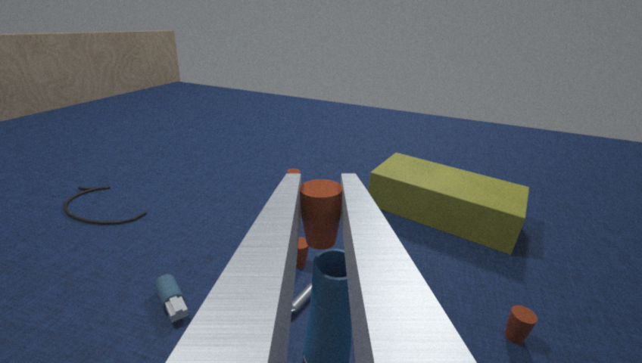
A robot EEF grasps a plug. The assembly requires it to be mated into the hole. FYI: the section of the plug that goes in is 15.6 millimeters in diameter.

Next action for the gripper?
Tilt the plug's back end 4° to the right and 2° nearer to the camera, pivoting on its tip. Move the plug 7.1 mm to the right and 5.1 mm nearer to the camera. Then push it straight in.
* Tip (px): [321, 240]
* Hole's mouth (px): [336, 263]
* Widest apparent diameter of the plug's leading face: 30 px
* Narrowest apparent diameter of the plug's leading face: 17 px
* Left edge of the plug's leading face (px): [306, 240]
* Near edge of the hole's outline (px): [335, 277]
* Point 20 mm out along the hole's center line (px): [340, 221]
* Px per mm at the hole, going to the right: 2.5

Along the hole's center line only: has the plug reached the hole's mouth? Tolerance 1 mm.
No
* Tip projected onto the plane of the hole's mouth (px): [320, 253]
